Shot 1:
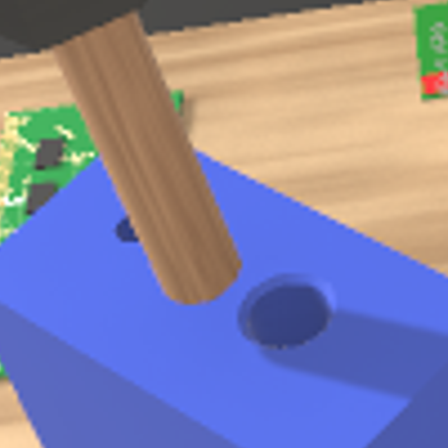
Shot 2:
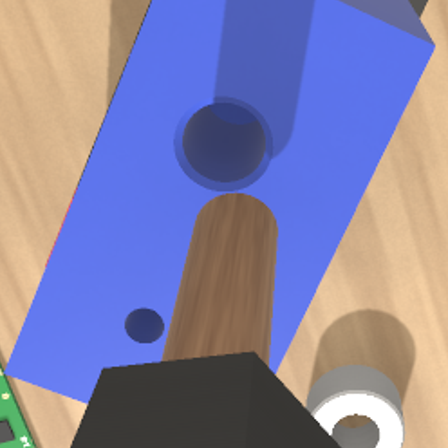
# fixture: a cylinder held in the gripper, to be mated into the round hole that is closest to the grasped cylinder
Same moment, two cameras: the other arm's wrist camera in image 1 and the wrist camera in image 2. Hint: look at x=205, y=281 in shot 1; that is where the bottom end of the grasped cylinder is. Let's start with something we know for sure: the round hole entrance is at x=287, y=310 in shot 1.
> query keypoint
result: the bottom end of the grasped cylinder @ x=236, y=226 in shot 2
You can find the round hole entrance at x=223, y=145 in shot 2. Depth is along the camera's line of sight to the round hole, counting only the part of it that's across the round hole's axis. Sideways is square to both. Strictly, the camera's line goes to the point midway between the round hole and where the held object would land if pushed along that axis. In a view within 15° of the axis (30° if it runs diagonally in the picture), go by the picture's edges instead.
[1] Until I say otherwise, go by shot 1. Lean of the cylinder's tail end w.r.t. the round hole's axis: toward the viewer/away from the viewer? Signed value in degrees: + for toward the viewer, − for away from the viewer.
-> -2.3
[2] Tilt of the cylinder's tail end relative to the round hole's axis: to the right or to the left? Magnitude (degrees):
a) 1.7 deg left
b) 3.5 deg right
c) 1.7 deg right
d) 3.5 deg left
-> d
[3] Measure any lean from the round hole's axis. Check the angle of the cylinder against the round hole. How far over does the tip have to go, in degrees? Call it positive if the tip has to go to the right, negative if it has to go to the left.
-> -3.5°
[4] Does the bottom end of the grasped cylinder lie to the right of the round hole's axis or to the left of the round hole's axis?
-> Left
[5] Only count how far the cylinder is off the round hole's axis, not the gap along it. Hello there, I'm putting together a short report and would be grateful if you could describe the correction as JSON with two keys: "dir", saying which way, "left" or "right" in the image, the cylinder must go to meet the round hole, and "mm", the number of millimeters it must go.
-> {"dir": "right", "mm": 9}
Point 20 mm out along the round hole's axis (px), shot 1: x=253, y=208
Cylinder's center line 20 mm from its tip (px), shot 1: x=158, y=176
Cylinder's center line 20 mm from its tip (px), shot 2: x=226, y=294
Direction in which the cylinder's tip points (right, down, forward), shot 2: [-0.06, -0.41, 0.91]
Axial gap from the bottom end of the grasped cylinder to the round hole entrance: 7 mm
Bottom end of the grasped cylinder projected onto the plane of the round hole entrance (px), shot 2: x=240, y=209
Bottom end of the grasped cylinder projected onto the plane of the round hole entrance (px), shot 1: x=217, y=315
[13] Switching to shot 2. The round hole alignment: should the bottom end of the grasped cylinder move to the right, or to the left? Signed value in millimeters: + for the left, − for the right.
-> 4
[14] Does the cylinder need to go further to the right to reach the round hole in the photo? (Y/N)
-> N
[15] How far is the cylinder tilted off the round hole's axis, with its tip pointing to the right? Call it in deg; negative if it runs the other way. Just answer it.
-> -1.0
